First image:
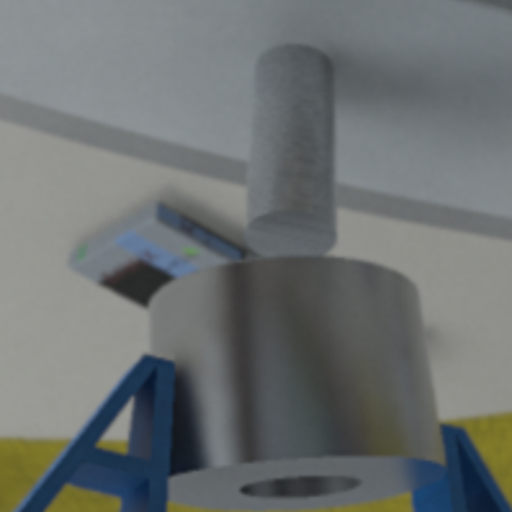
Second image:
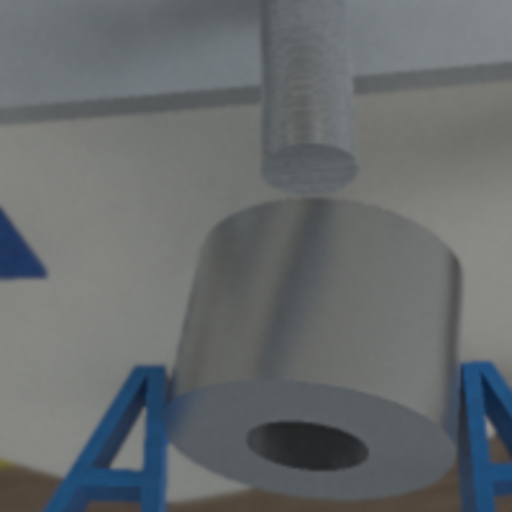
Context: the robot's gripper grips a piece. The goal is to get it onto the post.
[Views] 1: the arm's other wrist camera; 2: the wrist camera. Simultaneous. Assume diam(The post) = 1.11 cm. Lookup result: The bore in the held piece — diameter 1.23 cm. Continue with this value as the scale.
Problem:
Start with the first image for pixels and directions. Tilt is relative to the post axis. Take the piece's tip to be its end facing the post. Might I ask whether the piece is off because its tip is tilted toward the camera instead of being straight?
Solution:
Yes

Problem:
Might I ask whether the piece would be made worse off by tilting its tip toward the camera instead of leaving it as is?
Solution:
Yes

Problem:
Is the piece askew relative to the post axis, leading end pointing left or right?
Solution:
left

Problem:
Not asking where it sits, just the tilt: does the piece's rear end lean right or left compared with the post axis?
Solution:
right

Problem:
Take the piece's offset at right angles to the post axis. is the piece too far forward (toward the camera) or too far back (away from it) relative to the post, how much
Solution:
too far forward, 4 mm

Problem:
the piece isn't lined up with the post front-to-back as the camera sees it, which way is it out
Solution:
forward, toward the camera

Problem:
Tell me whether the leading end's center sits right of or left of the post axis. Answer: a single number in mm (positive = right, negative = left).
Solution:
-1
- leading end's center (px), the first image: (284, 307)
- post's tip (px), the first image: (290, 237)
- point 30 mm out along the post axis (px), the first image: (288, 468)
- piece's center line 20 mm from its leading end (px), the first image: (300, 483)
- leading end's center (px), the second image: (330, 277)
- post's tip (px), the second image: (309, 170)
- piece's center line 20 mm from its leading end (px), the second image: (307, 442)
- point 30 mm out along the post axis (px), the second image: (317, 424)
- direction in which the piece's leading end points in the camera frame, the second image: [0.16, -0.70, 0.70]
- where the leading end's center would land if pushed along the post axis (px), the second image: (326, 183)
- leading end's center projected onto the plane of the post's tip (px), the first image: (286, 219)

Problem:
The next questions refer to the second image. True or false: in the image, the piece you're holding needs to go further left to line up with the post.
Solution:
True

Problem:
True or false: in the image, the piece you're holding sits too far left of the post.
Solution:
False

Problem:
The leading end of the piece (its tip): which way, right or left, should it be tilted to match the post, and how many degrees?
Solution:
Left, 8°

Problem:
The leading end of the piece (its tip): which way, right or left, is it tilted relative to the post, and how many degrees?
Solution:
Right, 8°
